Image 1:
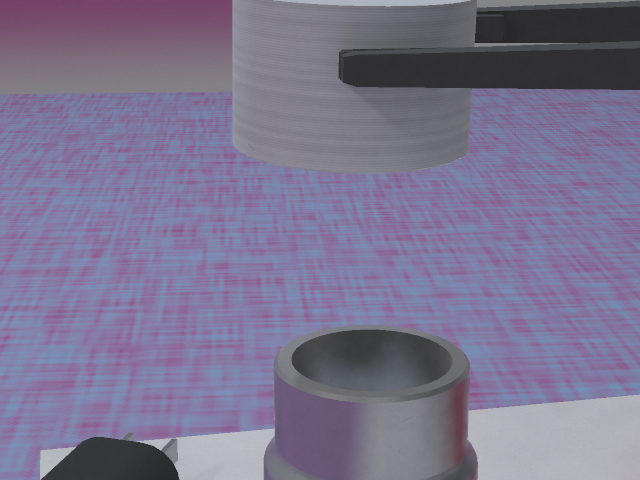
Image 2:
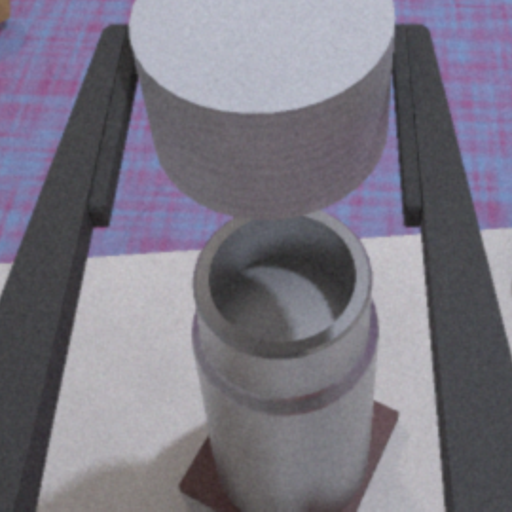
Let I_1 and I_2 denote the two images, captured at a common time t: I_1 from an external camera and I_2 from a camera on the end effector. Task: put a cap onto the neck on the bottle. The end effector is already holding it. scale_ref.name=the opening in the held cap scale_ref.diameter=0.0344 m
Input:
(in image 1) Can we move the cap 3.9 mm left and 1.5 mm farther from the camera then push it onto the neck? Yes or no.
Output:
No. That move goes the wrong way. Shift the cap 3.9 mm right and 1.5 mm farther from the camera. Then push it straight on.
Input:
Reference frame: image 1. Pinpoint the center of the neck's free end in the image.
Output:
(371, 358)
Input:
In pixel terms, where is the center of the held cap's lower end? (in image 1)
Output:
(350, 144)
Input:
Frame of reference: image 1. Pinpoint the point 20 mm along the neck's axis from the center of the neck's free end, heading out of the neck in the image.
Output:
(373, 246)
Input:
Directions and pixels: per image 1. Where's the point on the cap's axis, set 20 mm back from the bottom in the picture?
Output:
(354, 19)
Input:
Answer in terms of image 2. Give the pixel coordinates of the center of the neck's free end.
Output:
(282, 274)
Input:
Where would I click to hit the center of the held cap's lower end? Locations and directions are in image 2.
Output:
(271, 123)
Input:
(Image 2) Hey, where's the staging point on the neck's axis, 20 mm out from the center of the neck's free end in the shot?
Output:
(279, 209)
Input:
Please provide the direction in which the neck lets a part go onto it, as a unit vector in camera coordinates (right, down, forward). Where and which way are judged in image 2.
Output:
[0.00, 0.72, 0.70]
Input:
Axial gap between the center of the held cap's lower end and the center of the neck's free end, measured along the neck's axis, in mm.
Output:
37.5 mm
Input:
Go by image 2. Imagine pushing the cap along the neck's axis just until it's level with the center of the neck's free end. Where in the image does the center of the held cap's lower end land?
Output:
(278, 255)
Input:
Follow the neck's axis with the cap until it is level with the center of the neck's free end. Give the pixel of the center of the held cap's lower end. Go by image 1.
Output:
(348, 361)
